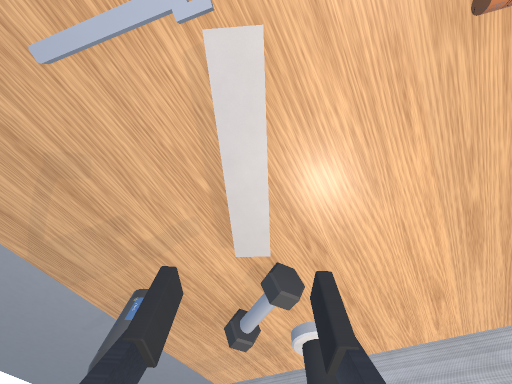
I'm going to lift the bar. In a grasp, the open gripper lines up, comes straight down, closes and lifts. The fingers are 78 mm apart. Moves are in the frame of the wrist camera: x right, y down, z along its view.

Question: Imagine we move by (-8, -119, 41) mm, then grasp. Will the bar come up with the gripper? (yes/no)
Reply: no

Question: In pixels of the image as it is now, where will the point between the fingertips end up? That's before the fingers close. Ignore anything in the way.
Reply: (239, 110)

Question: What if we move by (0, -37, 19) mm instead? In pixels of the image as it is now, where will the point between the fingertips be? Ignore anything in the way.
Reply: (247, 216)

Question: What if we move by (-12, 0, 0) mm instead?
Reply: (225, 283)
